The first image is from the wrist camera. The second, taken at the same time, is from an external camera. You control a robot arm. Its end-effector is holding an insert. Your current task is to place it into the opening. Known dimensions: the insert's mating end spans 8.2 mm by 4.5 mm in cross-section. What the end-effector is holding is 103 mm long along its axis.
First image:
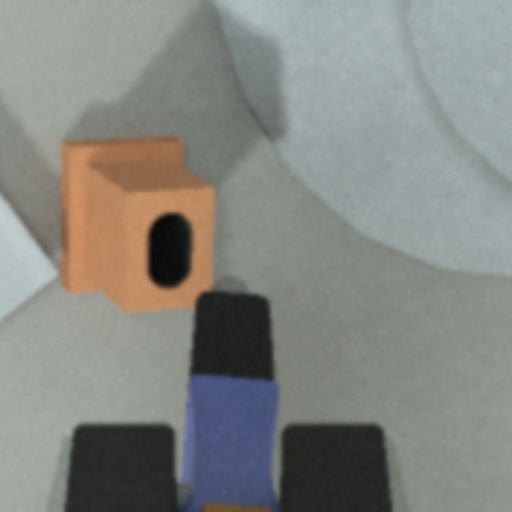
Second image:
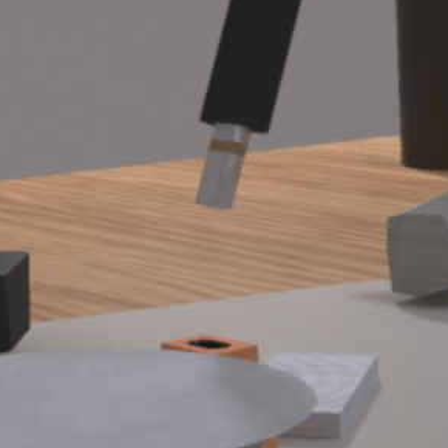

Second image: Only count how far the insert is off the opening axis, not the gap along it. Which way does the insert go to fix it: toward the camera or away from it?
Toward the camera, 2 mm.
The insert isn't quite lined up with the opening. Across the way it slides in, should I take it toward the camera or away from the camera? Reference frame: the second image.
toward
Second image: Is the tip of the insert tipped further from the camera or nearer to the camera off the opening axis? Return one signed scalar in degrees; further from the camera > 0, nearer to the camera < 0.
-14
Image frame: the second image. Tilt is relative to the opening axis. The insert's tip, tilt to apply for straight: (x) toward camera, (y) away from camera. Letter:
y
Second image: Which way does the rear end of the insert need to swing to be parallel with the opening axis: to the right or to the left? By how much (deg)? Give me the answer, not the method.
Left, 16°
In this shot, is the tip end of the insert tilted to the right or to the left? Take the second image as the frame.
It's tilted to the left.
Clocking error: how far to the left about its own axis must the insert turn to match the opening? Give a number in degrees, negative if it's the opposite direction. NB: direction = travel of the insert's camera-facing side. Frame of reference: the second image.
-3
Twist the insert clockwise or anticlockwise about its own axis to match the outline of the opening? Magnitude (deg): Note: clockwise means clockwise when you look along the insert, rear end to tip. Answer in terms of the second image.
Anticlockwise, 3°
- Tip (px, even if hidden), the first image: (228, 312)
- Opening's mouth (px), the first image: (169, 250)
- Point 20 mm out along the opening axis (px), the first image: (231, 297)
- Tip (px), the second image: (213, 206)
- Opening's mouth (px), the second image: (209, 344)
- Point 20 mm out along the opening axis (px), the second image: (204, 236)
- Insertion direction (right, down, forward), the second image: [0.05, 1.00, 0.08]
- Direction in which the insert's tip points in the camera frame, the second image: [-0.26, 0.96, -0.12]
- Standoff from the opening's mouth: 25 mm
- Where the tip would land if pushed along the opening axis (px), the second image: (218, 341)
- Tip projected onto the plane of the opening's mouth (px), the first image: (150, 252)
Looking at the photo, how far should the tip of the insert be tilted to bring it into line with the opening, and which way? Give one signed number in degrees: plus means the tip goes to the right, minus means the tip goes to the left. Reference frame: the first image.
-21°
